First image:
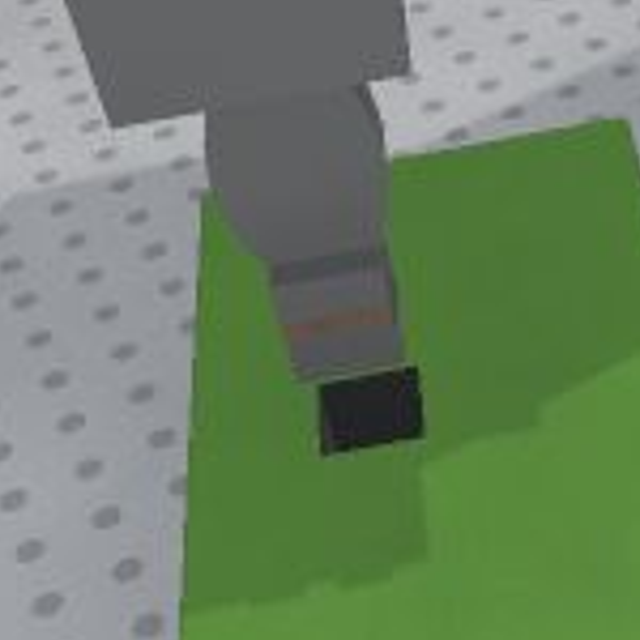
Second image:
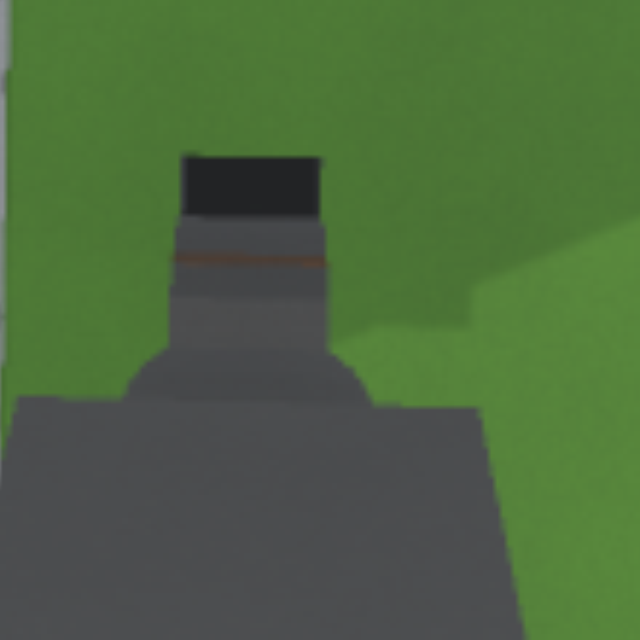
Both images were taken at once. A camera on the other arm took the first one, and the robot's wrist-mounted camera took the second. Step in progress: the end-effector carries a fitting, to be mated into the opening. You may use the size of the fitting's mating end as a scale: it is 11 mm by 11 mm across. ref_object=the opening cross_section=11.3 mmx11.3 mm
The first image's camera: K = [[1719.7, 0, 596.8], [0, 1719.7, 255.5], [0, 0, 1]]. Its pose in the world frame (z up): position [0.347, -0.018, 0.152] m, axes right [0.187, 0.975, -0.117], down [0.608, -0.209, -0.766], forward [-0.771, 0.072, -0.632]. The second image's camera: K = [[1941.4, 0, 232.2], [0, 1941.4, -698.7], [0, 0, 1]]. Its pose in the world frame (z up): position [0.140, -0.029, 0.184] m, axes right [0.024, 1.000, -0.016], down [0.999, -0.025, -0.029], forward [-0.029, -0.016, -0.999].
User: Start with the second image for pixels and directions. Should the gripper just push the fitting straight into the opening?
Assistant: Yes. It's lined up and straight, so slide it straight in.
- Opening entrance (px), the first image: (370, 410)
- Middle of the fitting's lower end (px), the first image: (350, 340)
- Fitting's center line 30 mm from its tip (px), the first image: (283, 103)
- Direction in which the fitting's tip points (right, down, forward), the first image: [0.12, 0.77, 0.63]
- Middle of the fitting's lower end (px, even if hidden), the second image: (249, 288)
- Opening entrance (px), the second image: (250, 227)
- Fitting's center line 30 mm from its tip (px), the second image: (245, 529)
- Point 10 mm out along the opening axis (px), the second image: (249, 287)
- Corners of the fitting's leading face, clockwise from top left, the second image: (181, 216), (319, 220), (317, 361), (178, 357)
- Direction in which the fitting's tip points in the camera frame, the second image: [0.02, 0.03, 1.00]
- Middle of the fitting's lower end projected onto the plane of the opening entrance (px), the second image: (250, 227)
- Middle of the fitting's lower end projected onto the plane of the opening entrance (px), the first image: (370, 410)
